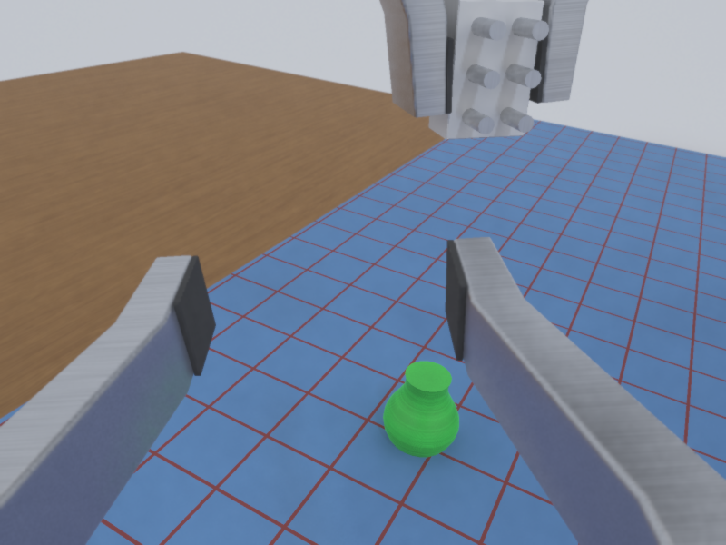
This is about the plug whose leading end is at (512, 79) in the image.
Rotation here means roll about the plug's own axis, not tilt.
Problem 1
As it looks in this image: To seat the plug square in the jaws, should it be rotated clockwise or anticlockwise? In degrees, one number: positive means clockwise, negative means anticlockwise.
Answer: -4
